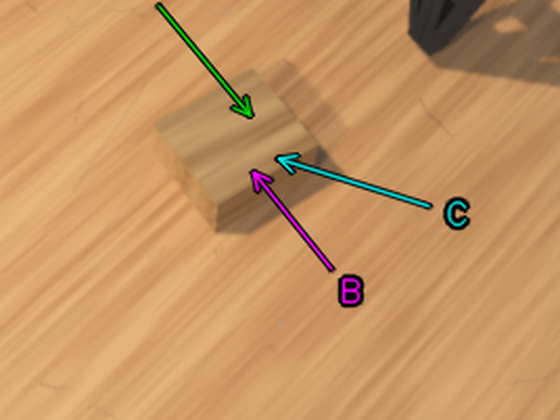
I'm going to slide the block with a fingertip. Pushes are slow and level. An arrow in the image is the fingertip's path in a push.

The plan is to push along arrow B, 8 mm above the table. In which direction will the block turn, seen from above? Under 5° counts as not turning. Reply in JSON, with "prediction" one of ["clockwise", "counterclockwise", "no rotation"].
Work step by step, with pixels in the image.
The push goes from (331, 269) to (253, 172).
In the image, it goes mostly up.
The center of mass is at (233, 149).
The push's line passes through the center of mass.
Pushing up, through the center of mass, slides it with almost no turn.
Answer: {"prediction": "no rotation"}
